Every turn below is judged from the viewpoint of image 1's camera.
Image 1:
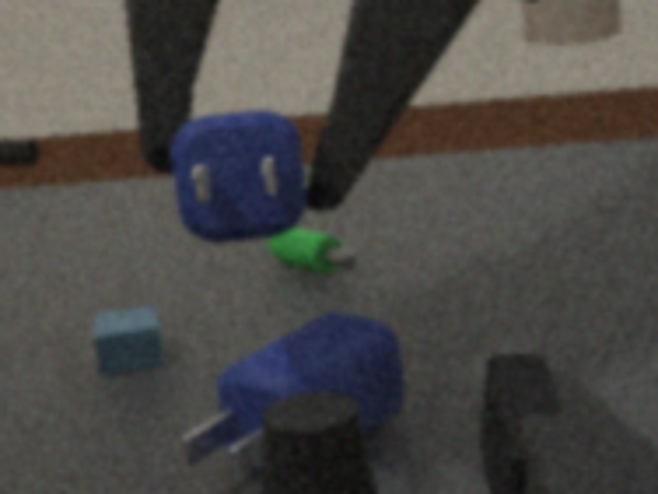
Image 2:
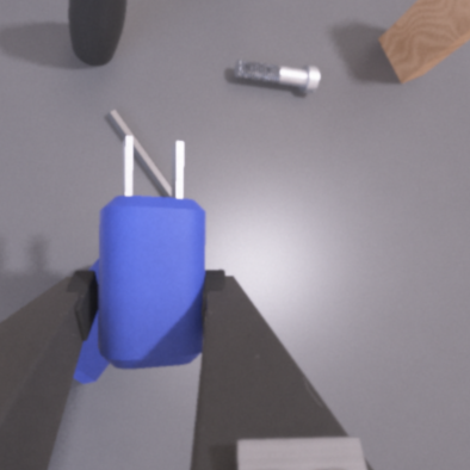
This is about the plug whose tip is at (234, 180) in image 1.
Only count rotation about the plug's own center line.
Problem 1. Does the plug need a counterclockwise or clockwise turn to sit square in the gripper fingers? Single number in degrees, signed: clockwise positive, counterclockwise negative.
20

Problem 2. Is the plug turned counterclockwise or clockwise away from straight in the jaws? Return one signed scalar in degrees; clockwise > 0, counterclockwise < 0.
-20
